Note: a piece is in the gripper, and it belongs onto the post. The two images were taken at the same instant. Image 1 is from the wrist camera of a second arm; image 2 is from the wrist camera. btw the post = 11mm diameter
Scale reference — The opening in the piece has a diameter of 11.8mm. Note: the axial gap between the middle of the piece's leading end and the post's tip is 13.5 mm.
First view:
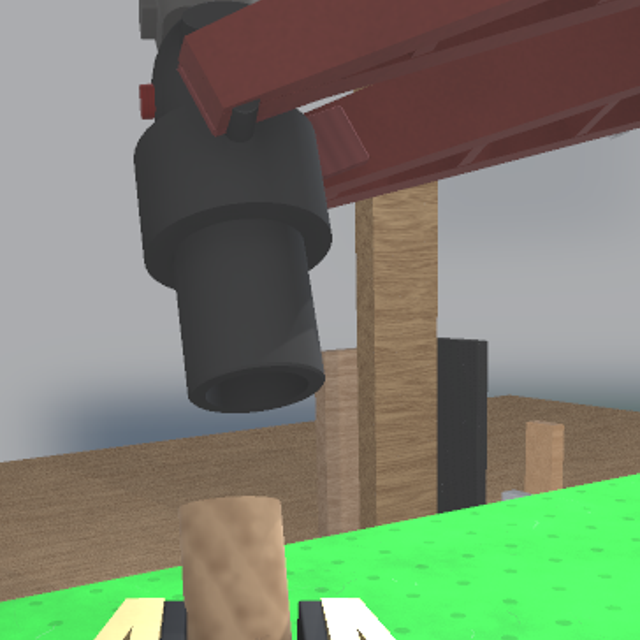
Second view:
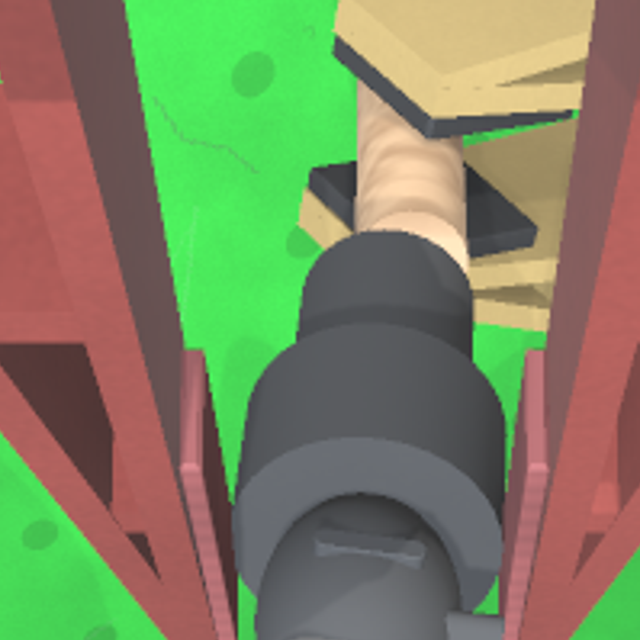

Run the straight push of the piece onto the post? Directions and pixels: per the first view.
Not yet. Tilt the piece's rear end 3° to the right and 3° toward the viewer, pivoting on its leading end. Move the piece 4 mm to the left and 3 mm toward the viewer. Then push it straight on.
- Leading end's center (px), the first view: [256, 391]
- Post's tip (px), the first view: [229, 505]
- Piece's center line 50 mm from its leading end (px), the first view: [207, 27]
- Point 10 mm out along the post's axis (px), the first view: [223, 415]
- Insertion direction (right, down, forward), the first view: [0.07, 0.97, -0.23]
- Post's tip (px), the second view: [411, 264]
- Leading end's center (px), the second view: [388, 305]
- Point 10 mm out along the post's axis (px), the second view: [412, 327]
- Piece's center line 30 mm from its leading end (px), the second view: [366, 538]
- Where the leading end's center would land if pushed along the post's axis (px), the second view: [387, 219]
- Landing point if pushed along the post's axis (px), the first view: [266, 508]

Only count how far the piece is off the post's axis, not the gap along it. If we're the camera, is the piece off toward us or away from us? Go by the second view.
toward us

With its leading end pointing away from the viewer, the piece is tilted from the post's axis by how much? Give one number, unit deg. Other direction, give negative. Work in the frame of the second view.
-2

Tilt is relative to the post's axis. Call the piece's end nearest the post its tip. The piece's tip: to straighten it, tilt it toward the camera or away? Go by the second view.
Away, by 2°.
